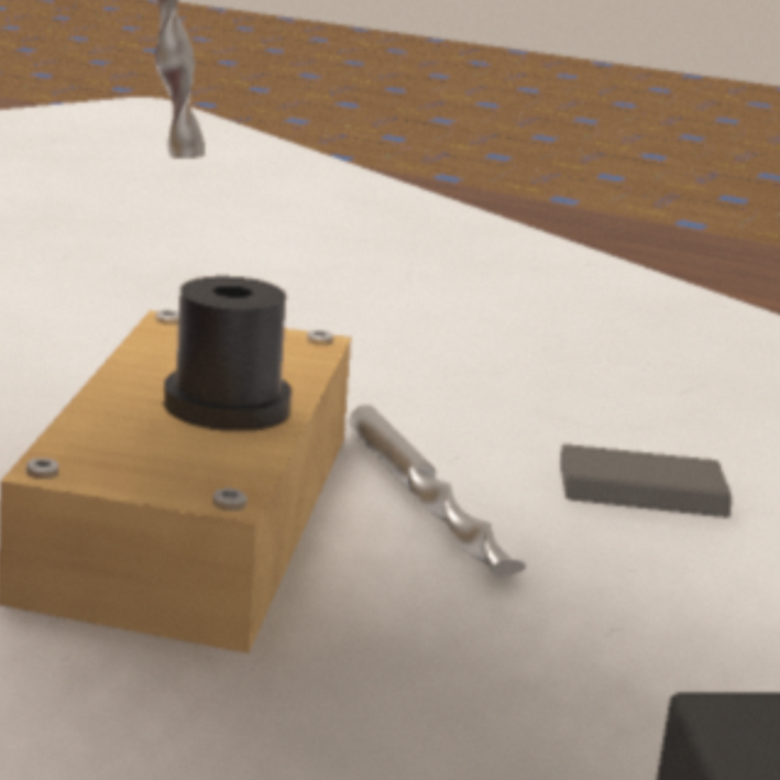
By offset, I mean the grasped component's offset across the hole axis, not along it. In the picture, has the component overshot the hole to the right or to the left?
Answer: It has overshot to the left.
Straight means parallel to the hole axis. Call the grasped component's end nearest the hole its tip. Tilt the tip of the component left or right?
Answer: Left
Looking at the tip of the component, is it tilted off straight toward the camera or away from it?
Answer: Away
